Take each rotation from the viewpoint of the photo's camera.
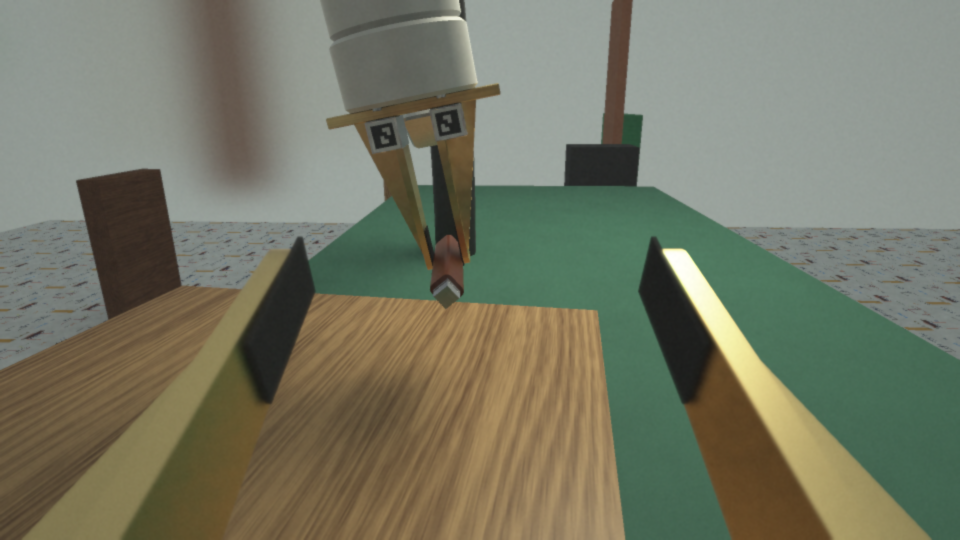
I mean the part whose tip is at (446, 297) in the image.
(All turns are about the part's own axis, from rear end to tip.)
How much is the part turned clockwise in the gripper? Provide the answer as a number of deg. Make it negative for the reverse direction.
-29
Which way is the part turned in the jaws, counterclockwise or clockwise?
Counterclockwise
